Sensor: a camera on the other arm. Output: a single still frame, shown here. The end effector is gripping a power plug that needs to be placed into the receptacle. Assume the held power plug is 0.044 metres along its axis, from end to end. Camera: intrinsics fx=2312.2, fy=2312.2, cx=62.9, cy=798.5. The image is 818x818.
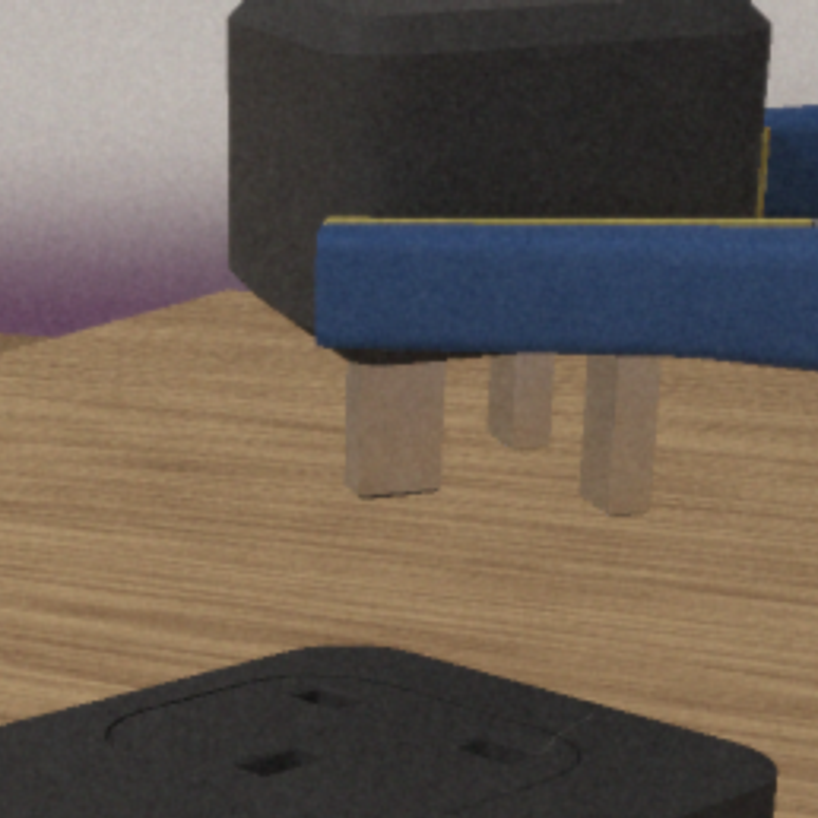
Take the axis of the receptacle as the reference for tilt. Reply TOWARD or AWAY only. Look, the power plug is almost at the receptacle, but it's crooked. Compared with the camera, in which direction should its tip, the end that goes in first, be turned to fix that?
TOWARD

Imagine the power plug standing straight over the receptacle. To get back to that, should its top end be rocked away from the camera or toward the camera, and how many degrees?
Away from the camera, 5 degrees.

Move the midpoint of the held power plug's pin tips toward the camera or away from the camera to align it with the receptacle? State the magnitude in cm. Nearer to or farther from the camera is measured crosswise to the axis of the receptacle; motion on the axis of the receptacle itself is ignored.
toward, 0.9 cm

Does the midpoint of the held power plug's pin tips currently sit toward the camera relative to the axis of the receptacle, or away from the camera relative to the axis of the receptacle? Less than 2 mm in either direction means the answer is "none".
away

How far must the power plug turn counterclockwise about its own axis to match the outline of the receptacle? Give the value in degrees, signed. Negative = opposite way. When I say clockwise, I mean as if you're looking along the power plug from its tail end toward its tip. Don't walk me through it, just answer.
27

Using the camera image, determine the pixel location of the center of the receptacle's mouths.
[338, 742]

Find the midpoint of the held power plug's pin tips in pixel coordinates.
[468, 483]

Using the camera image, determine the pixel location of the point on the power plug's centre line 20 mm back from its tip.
[477, 269]

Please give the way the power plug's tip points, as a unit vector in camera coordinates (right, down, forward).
[0.03, 0.91, 0.42]

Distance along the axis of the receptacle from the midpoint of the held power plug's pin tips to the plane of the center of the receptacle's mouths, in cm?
2.3 cm

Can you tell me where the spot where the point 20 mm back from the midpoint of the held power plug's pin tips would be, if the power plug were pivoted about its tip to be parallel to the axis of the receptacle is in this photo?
[478, 265]
